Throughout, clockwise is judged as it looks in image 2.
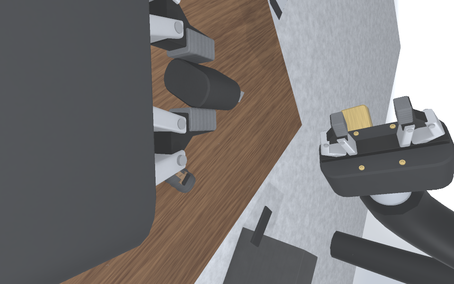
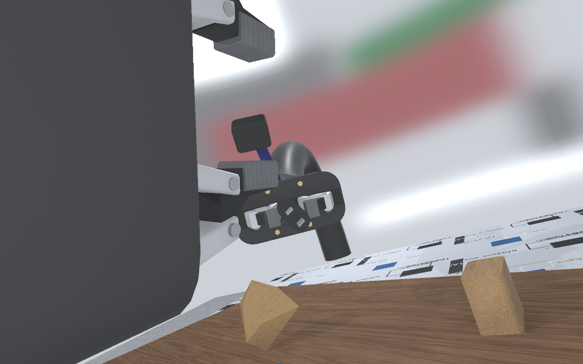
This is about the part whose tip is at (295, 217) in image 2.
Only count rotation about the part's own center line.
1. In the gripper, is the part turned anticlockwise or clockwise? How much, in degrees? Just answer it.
32 deg anticlockwise

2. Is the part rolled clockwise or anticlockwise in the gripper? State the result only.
Anticlockwise
